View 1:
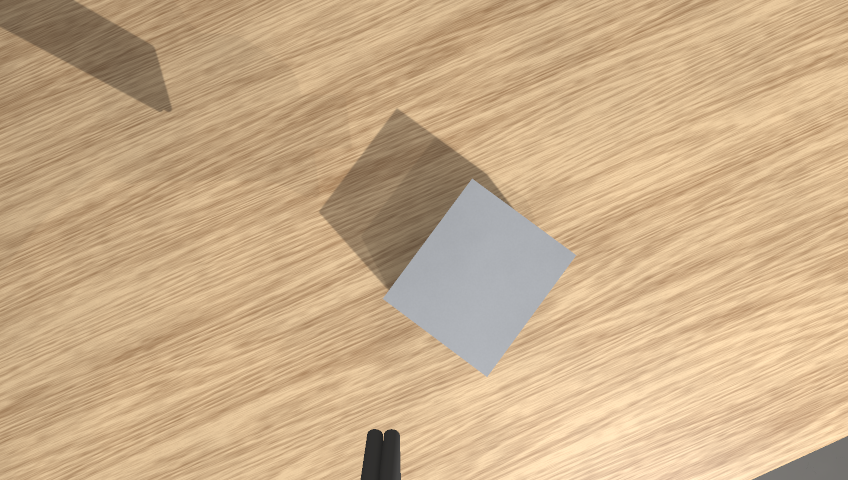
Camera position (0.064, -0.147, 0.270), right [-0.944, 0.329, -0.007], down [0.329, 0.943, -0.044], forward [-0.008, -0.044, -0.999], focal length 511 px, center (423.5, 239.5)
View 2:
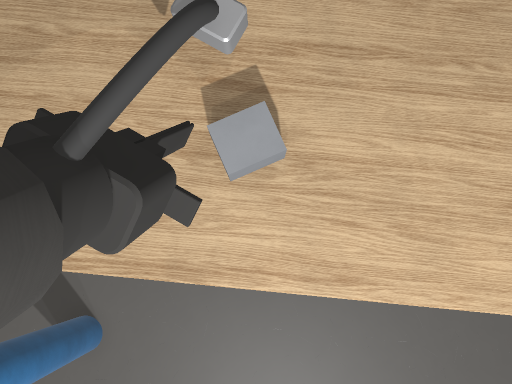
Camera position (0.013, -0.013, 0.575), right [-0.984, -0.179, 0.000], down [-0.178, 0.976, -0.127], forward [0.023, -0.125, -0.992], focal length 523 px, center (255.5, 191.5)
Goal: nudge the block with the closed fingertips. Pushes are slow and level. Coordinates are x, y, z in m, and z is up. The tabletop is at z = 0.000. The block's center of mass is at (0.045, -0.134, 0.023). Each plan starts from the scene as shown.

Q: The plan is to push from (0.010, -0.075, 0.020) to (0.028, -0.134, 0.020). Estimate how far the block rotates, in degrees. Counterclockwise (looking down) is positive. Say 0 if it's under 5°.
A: 28

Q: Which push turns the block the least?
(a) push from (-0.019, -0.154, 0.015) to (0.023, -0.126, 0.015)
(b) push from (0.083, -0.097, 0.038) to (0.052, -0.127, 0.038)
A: (b)
